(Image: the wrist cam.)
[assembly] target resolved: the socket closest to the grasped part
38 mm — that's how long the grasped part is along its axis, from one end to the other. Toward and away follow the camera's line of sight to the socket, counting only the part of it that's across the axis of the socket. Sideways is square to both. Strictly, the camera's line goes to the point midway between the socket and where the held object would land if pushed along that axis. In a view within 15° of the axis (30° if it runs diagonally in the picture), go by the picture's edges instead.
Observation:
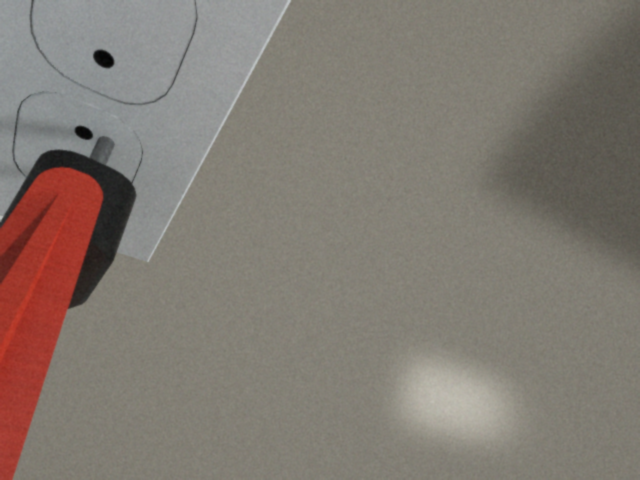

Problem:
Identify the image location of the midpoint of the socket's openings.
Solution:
x=77, y=156
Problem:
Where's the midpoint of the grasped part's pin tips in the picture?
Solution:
x=96, y=162
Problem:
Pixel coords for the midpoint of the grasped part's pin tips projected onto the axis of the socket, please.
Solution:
x=75, y=159
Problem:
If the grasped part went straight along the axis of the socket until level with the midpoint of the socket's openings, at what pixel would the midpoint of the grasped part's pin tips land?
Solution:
x=98, y=159
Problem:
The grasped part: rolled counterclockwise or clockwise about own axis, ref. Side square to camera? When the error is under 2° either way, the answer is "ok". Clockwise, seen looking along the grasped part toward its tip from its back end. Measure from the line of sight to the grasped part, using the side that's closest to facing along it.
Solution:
ok
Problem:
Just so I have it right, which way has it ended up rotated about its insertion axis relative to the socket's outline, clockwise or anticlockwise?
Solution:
Clockwise
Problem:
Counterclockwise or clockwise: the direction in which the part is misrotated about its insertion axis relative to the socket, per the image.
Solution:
clockwise
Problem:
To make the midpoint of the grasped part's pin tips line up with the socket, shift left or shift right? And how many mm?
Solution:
5 mm left
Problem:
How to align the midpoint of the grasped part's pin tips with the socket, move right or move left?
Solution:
Left
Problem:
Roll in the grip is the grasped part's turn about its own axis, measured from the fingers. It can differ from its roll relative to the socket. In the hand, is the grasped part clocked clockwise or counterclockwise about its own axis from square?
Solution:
Clockwise
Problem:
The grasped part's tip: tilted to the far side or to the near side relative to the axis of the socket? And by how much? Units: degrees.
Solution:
0°
